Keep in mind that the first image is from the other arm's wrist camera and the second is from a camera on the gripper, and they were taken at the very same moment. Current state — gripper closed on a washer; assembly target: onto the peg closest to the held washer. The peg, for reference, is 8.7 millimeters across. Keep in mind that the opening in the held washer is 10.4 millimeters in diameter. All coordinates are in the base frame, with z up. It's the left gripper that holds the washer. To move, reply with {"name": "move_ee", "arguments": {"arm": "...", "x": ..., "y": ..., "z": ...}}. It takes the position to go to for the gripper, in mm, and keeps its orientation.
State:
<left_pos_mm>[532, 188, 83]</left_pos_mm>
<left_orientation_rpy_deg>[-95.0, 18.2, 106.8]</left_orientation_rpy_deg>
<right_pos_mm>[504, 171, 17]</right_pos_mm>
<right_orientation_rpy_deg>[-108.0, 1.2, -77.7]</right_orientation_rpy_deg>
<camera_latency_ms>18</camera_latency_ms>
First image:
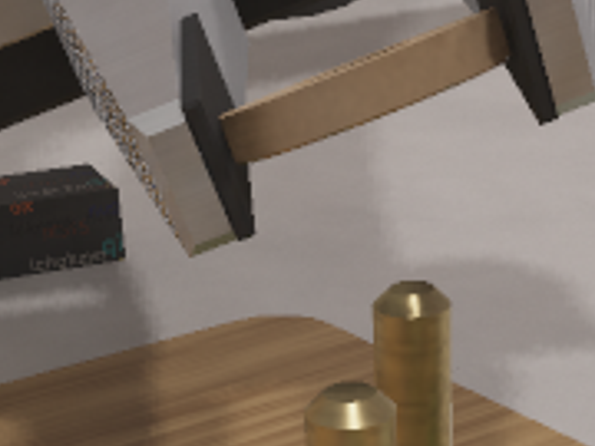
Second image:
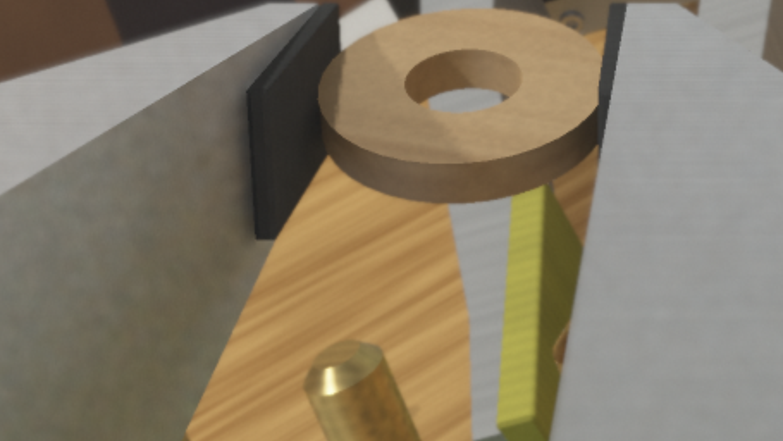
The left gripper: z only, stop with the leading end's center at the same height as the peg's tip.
{"name": "move_ee", "arguments": {"arm": "left", "x": 532, "y": 188, "z": 58}}
